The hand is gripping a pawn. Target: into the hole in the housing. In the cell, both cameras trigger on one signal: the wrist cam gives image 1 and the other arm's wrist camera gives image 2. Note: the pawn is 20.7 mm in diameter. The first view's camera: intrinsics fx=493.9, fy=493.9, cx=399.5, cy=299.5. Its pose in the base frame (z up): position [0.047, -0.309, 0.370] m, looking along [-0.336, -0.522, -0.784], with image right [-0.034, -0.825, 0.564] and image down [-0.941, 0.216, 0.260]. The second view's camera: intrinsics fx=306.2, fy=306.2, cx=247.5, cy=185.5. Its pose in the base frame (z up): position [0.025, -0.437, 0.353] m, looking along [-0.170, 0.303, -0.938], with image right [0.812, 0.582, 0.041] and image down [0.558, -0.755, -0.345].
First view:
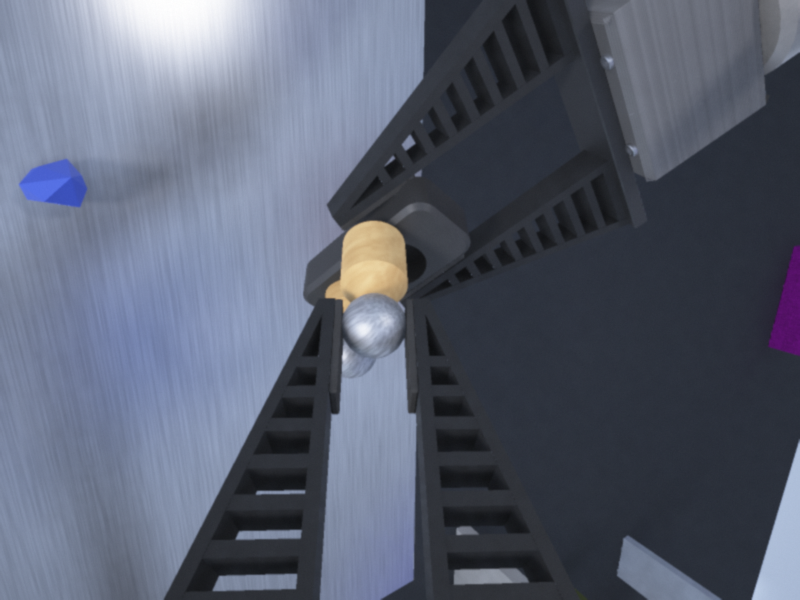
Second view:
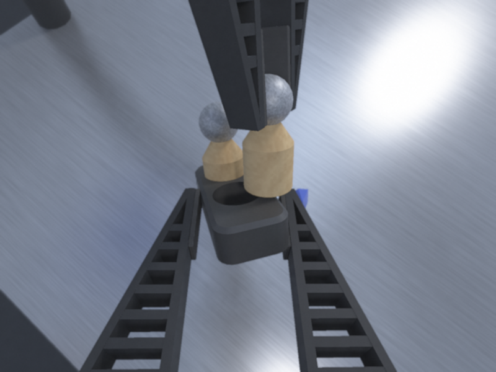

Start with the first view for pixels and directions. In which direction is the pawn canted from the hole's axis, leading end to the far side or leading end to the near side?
far side
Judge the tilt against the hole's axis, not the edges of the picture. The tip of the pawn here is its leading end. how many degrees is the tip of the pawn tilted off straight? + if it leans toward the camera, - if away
-3°
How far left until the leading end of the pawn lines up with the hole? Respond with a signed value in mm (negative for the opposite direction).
-7.8
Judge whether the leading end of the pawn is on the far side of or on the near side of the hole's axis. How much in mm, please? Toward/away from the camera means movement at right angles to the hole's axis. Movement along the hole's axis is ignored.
near side, 11.3 mm
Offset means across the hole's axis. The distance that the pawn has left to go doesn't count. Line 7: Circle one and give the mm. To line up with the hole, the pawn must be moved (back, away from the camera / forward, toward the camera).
Back, away from the camera, 11.3 mm
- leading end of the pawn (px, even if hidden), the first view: [374, 245]
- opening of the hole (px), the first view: [396, 265]
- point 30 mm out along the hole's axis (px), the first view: [399, 332]
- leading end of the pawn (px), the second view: [268, 185]
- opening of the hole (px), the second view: [236, 192]
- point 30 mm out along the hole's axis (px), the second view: [229, 124]
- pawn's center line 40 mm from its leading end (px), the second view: [267, 90]
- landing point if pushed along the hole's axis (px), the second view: [268, 189]
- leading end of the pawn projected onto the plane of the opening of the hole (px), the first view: [374, 241]
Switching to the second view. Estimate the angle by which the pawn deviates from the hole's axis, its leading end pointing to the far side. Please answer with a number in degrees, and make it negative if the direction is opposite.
2
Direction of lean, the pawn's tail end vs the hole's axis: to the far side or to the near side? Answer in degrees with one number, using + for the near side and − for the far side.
2
